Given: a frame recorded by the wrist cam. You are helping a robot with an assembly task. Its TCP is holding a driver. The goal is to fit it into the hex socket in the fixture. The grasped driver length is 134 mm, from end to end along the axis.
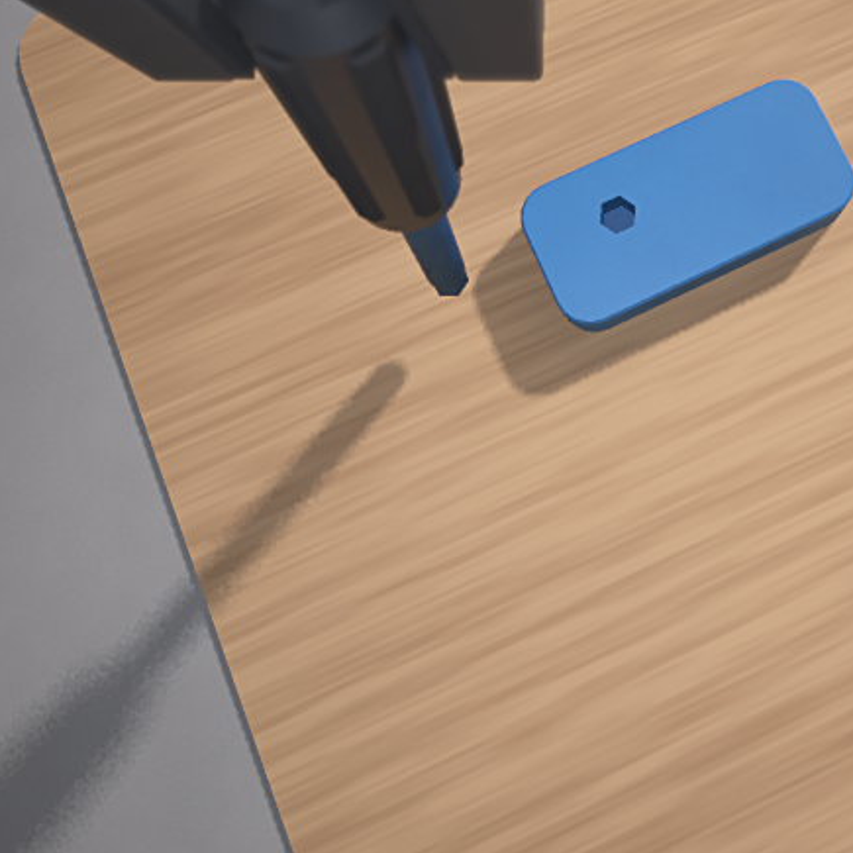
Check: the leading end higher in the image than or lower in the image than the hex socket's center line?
lower
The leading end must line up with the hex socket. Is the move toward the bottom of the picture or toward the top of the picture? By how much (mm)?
up, 16.0 mm
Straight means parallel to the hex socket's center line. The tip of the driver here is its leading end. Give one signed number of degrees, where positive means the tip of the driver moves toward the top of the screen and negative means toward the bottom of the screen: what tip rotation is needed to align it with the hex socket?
3
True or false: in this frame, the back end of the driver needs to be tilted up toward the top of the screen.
False
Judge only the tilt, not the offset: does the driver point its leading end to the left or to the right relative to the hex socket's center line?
left
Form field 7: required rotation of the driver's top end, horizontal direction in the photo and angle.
Left, 7°
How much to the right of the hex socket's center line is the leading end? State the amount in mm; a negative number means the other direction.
-36.7
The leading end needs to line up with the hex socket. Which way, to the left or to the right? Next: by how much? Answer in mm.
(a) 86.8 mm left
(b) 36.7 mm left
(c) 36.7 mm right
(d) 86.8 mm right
c
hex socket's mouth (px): (617,214)
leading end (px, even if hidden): (450,280)
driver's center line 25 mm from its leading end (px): (437,252)
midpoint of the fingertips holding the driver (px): (349,39)
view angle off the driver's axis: 14°
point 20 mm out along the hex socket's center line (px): (612,192)
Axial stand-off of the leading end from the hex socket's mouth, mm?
Hard to tell from nearly end-on: about 0 to 8 mm. A side view would help.
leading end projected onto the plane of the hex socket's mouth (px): (453,283)
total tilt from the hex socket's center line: 8°
